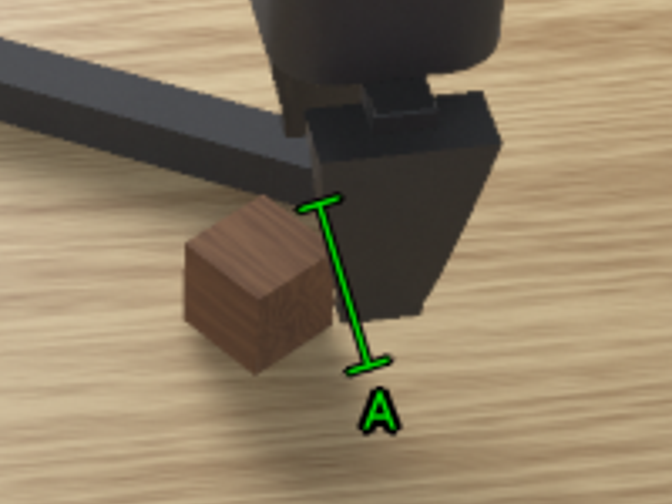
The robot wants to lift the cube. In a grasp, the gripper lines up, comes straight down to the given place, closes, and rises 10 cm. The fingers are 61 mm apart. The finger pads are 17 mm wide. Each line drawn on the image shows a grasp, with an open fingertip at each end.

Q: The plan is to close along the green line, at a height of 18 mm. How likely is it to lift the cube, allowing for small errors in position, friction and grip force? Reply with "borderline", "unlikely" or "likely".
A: unlikely
